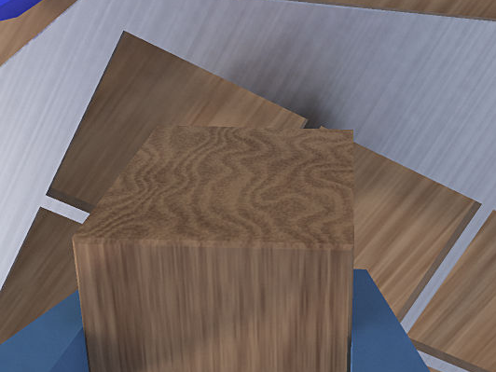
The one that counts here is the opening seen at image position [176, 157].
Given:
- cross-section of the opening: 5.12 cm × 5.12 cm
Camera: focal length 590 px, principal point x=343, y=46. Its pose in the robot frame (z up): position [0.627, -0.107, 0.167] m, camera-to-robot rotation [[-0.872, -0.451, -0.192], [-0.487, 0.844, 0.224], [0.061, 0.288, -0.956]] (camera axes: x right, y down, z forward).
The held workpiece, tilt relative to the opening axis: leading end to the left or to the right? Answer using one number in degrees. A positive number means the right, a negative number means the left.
4

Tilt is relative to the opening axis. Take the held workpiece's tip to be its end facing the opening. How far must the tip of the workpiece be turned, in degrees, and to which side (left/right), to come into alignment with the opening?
4 degrees, left

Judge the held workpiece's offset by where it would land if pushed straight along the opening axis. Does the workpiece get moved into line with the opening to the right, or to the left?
left

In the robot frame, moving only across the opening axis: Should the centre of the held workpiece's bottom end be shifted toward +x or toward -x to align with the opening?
+x

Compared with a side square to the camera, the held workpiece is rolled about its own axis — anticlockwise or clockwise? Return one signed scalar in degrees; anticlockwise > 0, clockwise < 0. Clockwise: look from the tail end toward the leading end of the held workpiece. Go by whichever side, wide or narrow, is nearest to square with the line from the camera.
15

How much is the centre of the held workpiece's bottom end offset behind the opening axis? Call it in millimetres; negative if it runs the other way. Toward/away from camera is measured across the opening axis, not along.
3.6

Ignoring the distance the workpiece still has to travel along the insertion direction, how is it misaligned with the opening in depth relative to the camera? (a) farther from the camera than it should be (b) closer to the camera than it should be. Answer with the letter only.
a

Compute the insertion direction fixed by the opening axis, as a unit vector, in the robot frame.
[0.00, 0.00, -1.00]

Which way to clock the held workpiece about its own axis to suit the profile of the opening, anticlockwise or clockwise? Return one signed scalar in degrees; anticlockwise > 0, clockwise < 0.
-28

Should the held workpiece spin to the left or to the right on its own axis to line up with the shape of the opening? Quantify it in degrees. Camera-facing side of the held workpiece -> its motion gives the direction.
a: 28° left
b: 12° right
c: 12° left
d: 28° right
d

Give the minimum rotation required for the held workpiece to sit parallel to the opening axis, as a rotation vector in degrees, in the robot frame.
[2, -4, 0]

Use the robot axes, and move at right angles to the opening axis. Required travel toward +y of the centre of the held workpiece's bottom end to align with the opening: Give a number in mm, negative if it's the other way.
1.3

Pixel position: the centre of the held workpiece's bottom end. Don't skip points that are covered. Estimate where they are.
x=258, y=211

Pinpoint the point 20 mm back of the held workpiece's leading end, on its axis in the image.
x=244, y=261

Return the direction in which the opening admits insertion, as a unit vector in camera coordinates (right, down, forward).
[-0.06, -0.29, 0.96]

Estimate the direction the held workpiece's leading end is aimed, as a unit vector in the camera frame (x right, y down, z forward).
[0.01, -0.28, 0.96]

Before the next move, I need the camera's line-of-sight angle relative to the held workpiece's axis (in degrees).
33°

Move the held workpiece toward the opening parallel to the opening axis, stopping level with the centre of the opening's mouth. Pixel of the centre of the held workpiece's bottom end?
x=260, y=190

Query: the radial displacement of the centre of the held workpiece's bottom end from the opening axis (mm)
24.2 mm
